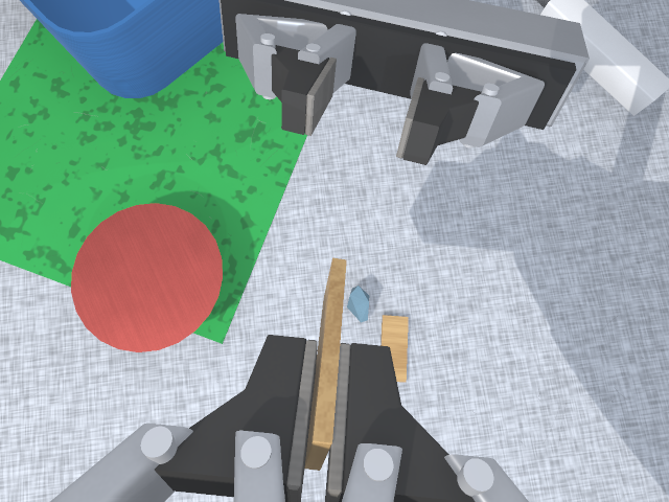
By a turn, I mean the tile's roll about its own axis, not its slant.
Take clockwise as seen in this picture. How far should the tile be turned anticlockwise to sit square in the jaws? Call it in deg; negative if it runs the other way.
5

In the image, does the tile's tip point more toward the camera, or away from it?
Away

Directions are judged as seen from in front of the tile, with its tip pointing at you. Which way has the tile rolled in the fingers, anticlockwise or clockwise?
Anticlockwise

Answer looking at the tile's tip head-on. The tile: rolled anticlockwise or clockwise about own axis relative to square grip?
Anticlockwise
